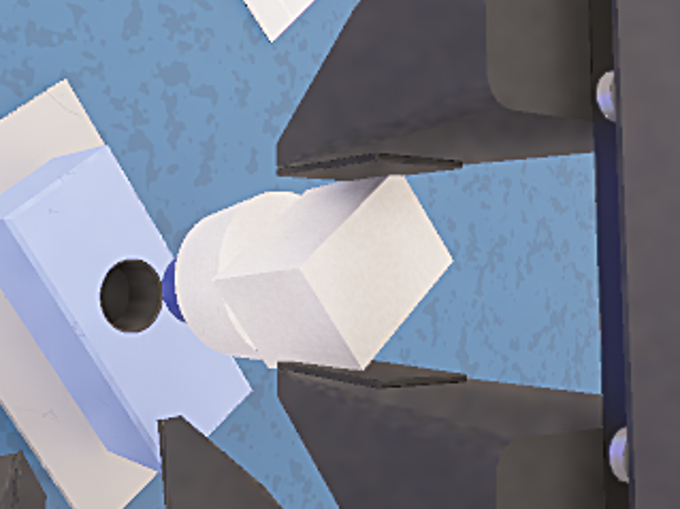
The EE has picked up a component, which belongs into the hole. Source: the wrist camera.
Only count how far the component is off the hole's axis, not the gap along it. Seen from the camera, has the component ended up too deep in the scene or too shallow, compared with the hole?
Too shallow
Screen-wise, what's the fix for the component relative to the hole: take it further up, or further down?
Take it further down on the screen.
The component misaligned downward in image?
No
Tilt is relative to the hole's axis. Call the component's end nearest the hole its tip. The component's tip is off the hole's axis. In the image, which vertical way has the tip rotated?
Down
